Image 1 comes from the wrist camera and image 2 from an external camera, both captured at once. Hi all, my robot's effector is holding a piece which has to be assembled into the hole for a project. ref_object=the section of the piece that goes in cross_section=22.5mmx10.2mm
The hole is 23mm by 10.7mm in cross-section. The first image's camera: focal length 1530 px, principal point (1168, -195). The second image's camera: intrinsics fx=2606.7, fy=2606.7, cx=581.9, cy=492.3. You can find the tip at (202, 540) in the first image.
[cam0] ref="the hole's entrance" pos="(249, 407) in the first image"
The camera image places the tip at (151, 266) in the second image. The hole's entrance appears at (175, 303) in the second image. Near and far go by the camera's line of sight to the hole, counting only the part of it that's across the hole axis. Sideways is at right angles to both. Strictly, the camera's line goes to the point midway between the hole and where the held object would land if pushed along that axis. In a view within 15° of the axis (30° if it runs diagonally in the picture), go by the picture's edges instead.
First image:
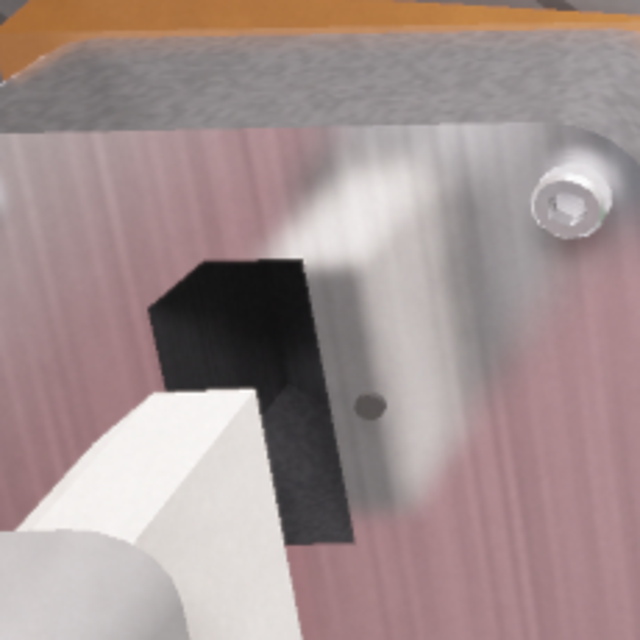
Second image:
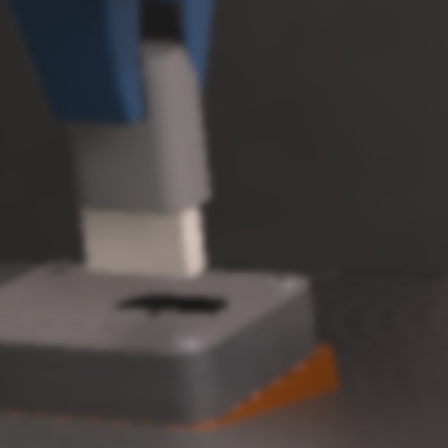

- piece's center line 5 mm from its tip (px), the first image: (159, 600)
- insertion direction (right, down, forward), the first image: [-0.04, -0.28, 0.96]
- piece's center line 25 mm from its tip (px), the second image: (136, 143)
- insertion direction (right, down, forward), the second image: [0.06, 0.93, 0.36]
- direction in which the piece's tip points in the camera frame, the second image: [0.05, 0.92, 0.39]
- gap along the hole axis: 7 mm
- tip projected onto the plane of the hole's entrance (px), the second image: (156, 302)
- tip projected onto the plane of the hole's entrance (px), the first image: (261, 462)
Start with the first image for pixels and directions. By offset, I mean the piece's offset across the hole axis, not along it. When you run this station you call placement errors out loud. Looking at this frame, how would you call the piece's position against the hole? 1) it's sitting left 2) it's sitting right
2
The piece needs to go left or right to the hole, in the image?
Left
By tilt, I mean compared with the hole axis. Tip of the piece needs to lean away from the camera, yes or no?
No
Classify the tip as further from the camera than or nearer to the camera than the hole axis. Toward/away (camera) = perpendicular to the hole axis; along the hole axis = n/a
further
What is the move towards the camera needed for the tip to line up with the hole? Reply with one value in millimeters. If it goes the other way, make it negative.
3
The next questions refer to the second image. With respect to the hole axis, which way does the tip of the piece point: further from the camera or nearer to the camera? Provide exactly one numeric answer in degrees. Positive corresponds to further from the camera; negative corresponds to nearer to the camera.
2
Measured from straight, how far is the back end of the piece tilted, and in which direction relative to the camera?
2°, toward the camera
